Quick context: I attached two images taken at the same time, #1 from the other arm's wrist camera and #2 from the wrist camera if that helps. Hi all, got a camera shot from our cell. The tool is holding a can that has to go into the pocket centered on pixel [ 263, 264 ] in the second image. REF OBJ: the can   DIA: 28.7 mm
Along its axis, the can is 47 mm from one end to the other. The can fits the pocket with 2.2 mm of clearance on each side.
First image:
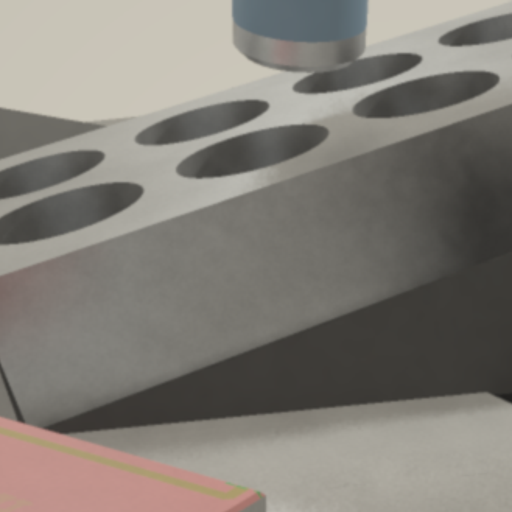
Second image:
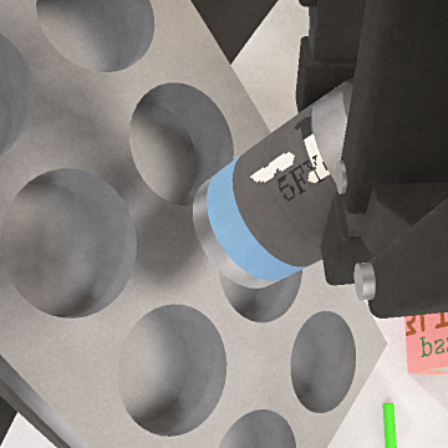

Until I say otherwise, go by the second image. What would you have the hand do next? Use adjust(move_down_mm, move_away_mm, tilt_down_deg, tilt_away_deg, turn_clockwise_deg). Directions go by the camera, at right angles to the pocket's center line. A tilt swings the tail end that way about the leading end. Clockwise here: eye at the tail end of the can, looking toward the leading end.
adjust(8.5, 21.2, 18, -4, 0)
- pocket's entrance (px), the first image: [252, 150]
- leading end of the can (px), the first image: [299, 52]
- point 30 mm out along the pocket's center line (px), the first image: [211, 4]
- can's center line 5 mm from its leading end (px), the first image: [299, 29]
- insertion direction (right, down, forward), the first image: [0.21, 0.86, 0.46]
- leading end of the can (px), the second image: [236, 234]
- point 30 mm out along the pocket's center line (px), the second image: [347, 258]
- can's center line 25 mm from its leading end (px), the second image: [313, 187]
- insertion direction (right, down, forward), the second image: [-0.69, 0.01, 0.72]
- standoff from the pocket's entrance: 13.9 mm
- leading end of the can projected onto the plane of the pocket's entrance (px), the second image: [200, 239]
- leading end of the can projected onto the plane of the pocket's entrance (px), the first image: [314, 115]
